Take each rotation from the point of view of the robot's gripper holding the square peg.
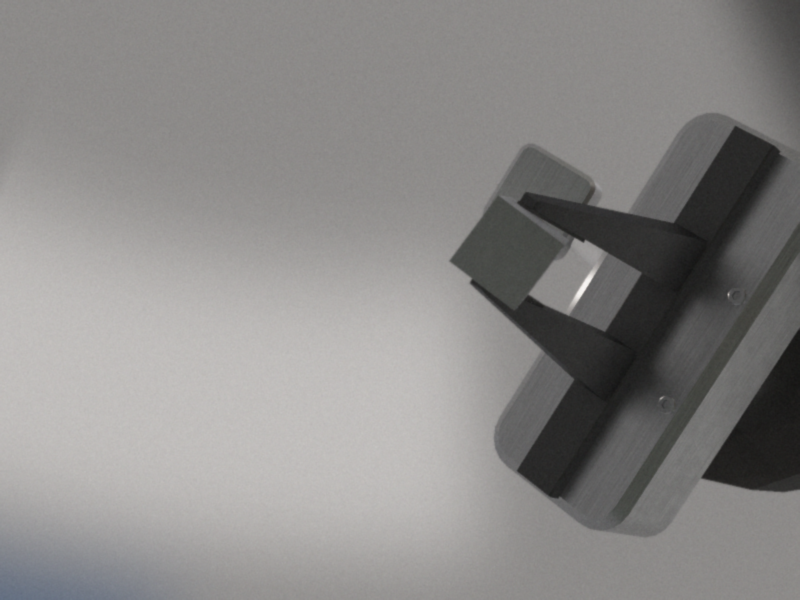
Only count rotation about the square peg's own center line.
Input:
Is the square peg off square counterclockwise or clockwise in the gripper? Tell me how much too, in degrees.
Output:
Counterclockwise, 5.4°
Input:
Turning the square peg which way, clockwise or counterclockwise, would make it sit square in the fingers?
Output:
Clockwise
